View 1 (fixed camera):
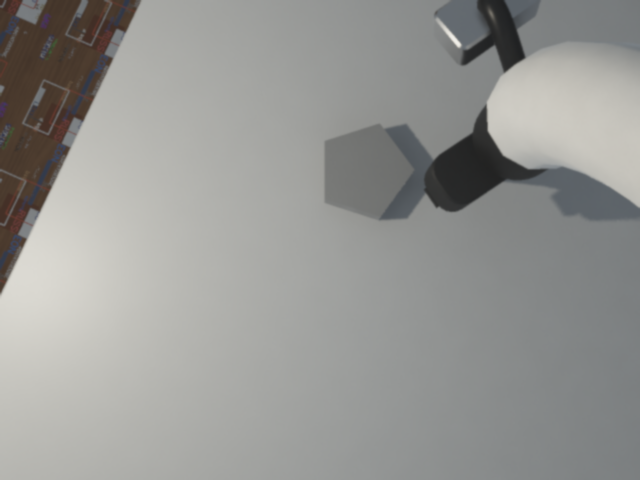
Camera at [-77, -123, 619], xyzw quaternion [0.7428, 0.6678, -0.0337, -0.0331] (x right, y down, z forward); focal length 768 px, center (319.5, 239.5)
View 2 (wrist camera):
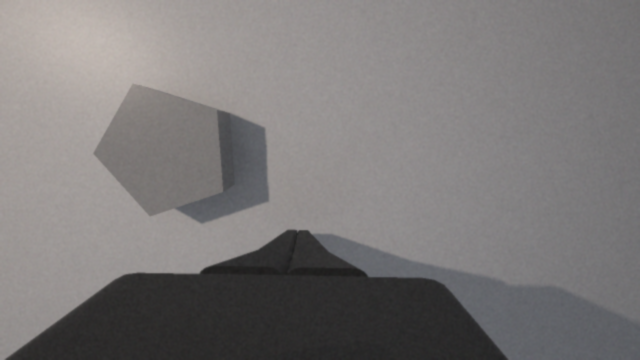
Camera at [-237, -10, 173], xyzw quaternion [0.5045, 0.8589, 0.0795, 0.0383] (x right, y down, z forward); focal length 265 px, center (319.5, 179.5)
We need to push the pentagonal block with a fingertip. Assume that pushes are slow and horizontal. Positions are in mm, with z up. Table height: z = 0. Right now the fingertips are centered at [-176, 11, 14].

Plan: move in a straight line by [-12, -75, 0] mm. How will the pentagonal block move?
It slides along with almost no turn.

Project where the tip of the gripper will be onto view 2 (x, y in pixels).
[196, 161]

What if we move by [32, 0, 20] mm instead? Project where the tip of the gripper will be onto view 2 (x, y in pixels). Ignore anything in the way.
[268, 294]

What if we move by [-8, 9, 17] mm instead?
[316, 242]

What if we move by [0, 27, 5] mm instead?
[334, 257]
